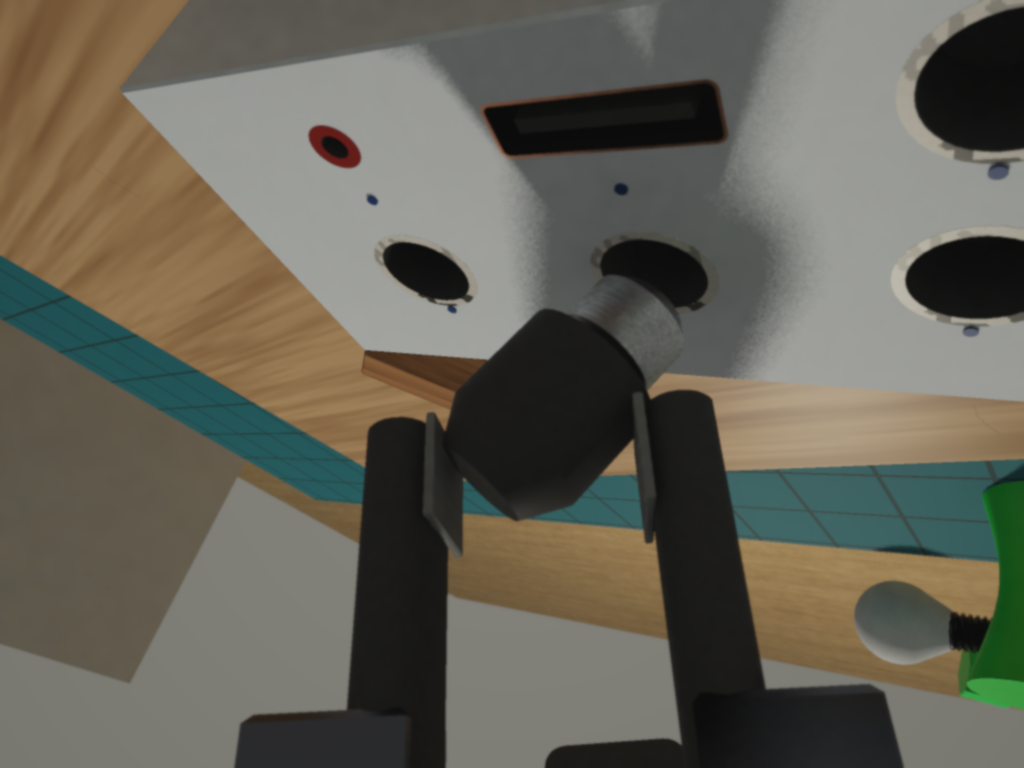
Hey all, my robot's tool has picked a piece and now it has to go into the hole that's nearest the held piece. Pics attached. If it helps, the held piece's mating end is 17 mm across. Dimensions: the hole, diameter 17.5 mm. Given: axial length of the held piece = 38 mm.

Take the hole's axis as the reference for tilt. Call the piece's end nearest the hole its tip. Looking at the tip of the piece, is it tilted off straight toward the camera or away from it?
Toward
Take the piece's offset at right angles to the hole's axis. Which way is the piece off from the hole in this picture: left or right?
right
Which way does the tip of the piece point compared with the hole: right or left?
Right
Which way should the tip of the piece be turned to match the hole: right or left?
Left
